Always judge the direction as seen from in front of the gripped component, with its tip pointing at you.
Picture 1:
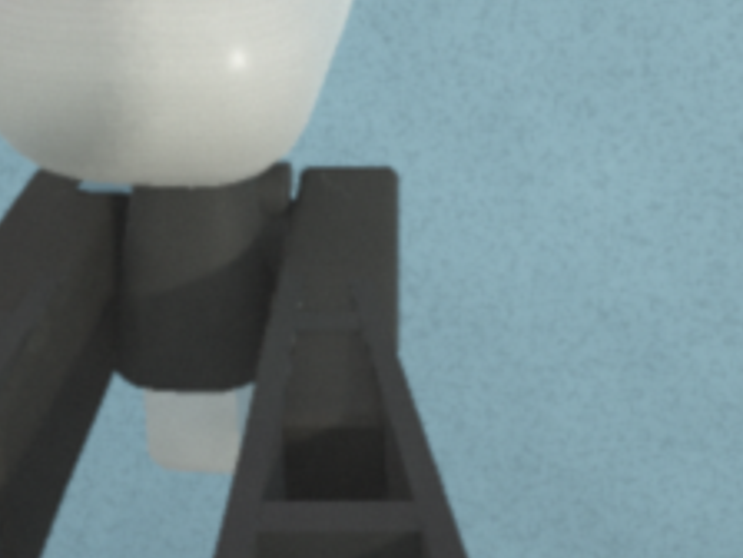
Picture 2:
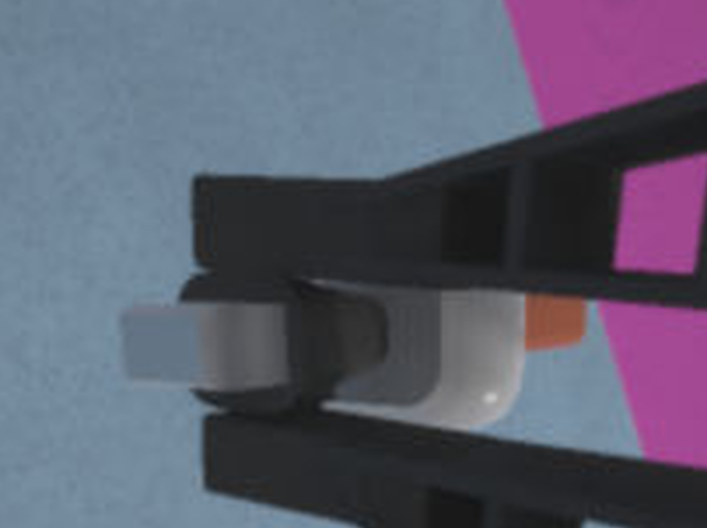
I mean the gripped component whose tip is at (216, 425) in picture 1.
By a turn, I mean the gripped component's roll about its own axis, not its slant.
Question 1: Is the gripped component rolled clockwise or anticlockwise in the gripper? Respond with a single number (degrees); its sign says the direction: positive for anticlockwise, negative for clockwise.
+4
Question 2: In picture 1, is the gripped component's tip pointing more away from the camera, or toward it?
away
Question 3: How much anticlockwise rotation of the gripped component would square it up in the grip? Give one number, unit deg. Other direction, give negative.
-4
